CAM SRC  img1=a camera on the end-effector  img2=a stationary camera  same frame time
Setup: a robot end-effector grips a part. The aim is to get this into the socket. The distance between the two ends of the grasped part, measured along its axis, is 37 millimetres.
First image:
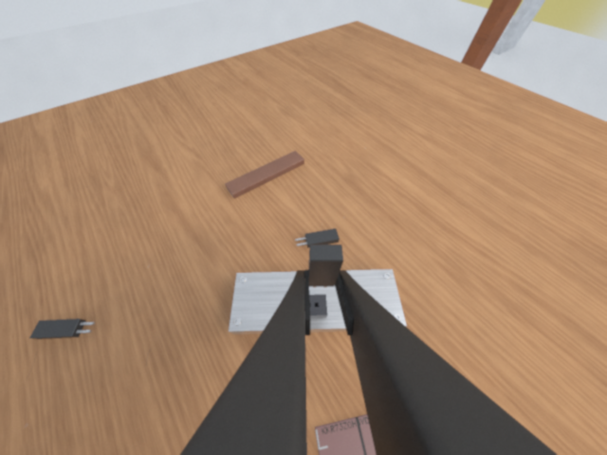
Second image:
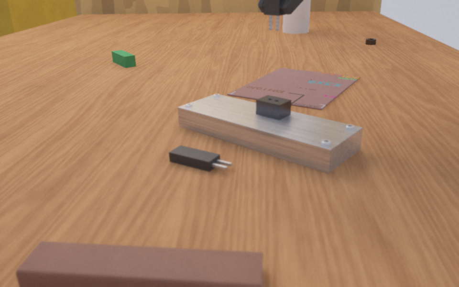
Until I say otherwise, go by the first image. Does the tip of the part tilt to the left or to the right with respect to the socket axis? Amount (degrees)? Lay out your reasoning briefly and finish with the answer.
Tip at (319, 286)
30 mm back along its center line: (324, 260)
If it were straight, that would be at (324, 260)
The difference has a component of 0.0 px to the right
At about 2.75 px/mm, that's 0.0 / 2.75 = 0.0 mm
Its rear end leans asin(0.0 / 30) = 0° that way
So: 0 degrees
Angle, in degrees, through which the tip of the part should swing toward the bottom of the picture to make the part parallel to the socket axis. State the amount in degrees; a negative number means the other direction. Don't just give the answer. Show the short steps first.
Tip at (319, 286)
30 mm back along its center line: (324, 260)
If it were straight, that would be at (324, 260)
The difference has a component of 0.0 px toward the top of the picture
At about 2.55 px/mm, that's 0.0 / 2.55 = 0.0 mm
Its rear end leans asin(0.0 / 30) = 0° that way
So: 0
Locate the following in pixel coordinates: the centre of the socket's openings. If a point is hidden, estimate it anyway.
(312, 304)
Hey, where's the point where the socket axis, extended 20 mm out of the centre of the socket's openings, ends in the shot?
(313, 296)
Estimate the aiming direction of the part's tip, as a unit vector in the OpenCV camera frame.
[0.00, 0.53, 0.85]
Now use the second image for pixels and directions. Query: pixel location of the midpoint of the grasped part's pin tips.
(274, 30)
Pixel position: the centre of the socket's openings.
(273, 99)
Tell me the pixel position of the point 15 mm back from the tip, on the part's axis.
(274, 3)
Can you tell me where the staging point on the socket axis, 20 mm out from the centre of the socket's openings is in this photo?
(274, 68)
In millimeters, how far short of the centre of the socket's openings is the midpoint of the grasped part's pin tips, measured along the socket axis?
42.6 mm
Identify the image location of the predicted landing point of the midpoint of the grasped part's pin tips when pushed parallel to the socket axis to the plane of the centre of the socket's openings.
(272, 98)
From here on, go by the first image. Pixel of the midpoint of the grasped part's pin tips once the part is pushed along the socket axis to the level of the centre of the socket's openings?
(315, 307)
